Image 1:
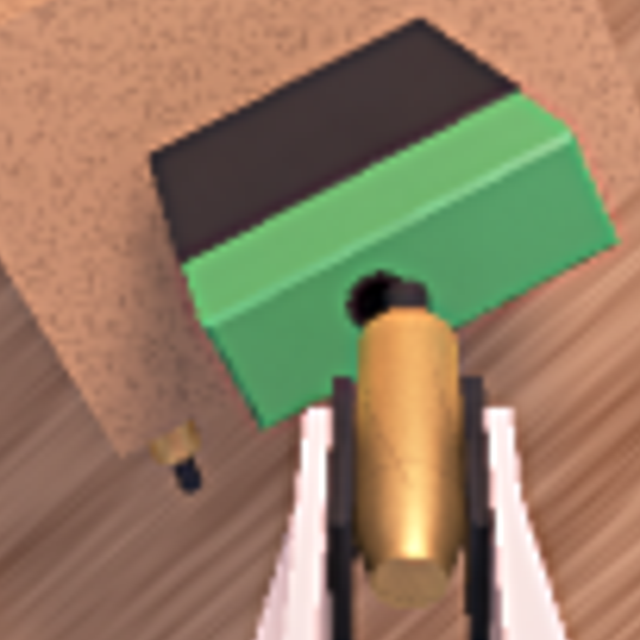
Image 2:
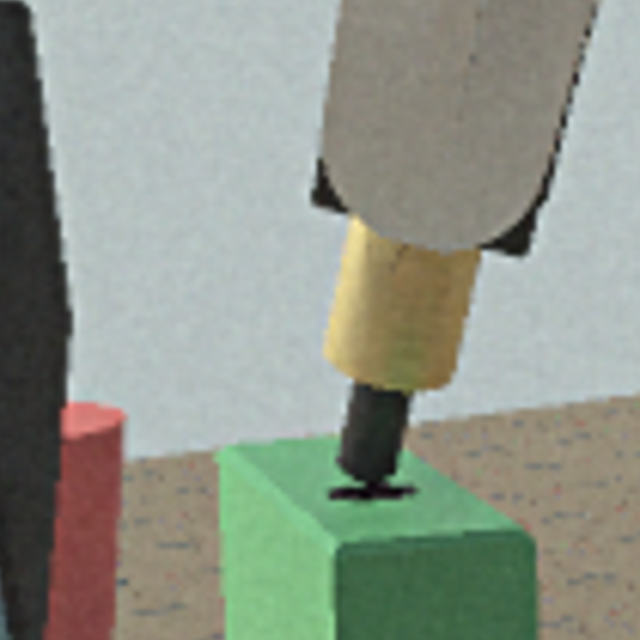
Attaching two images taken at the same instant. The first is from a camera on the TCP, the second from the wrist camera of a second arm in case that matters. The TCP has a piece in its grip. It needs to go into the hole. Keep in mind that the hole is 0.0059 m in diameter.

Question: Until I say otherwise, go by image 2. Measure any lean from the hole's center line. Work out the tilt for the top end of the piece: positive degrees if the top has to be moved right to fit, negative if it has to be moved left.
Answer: -13°
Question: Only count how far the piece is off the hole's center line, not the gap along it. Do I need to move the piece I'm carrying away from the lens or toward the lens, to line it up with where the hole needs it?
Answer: I need to move it toward the lens.
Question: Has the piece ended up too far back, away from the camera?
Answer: Yes
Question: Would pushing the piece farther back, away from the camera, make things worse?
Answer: Yes
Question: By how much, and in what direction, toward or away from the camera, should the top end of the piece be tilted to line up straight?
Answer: 16° away from the camera
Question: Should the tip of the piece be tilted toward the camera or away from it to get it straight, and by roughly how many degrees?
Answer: Toward the camera, 16°
